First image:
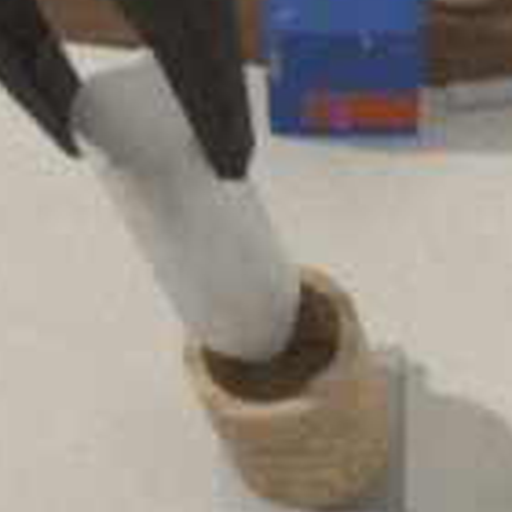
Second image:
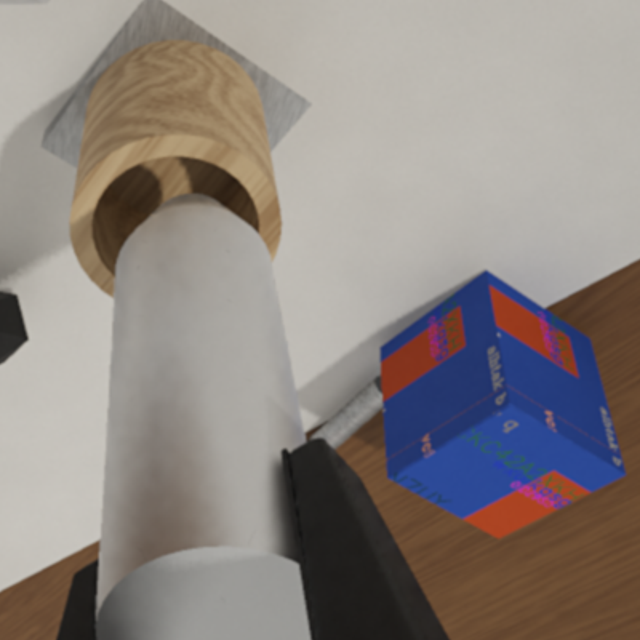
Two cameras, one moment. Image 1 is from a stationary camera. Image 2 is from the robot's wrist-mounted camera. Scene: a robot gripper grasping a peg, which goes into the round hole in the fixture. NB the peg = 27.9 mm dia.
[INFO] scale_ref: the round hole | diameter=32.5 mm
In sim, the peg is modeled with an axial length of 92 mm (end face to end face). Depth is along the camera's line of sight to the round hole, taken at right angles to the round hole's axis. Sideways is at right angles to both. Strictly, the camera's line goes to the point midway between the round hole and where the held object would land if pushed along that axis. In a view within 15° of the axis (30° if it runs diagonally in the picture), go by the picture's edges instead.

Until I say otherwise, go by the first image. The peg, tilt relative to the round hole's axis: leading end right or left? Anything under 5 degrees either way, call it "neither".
neither
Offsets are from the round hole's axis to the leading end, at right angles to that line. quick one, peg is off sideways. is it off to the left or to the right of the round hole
to the left
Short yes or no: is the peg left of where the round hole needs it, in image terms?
Yes
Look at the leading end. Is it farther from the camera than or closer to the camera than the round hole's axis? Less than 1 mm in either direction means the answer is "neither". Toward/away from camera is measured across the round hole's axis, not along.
farther
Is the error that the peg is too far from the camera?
Yes
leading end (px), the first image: (258, 332)
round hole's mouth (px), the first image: (271, 340)
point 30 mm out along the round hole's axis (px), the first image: (242, 273)
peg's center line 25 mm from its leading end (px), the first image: (228, 277)
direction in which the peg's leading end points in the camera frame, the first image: [0.19, 0.44, 0.88]
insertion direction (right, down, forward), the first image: [0.14, 0.46, 0.88]
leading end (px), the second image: (190, 229)
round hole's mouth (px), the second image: (175, 231)
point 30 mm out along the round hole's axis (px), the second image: (176, 325)
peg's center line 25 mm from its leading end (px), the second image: (195, 302)
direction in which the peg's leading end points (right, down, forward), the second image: [0.00, -0.56, 0.83]
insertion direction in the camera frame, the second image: [0.02, -0.59, 0.81]
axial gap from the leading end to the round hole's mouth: 2 mm
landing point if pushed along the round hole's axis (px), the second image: (190, 225)
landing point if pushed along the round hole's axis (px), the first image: (259, 335)
